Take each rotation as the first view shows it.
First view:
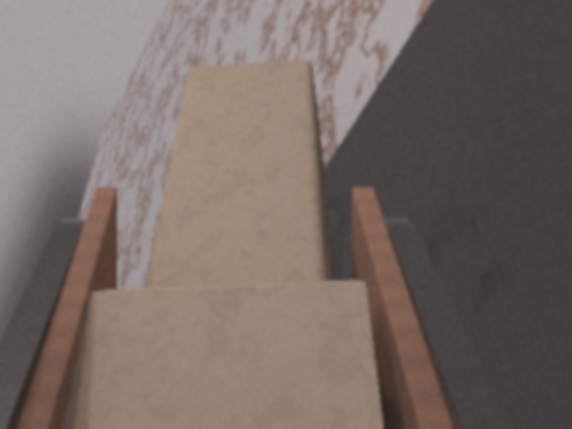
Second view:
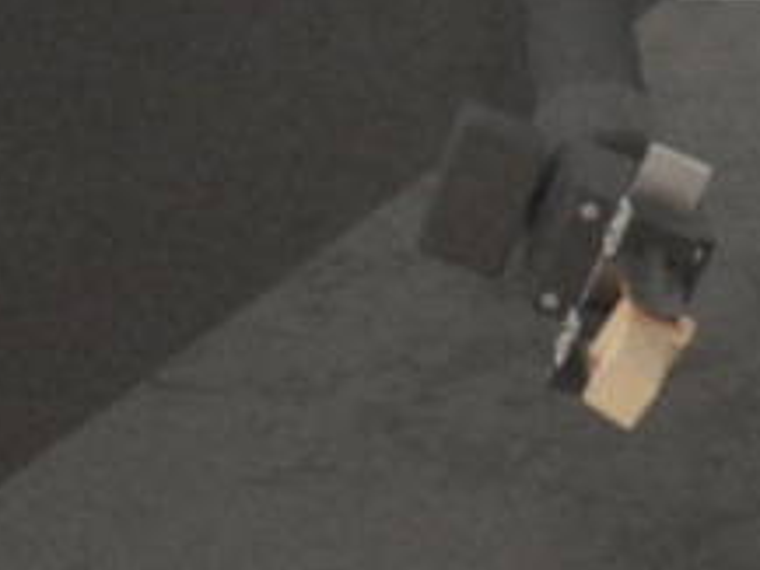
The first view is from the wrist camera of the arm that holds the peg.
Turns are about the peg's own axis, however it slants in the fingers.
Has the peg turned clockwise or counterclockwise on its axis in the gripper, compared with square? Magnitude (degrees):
Counterclockwise, 7°
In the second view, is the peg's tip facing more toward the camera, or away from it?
Toward
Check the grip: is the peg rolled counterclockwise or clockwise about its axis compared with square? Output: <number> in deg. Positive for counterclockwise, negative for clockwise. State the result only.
7
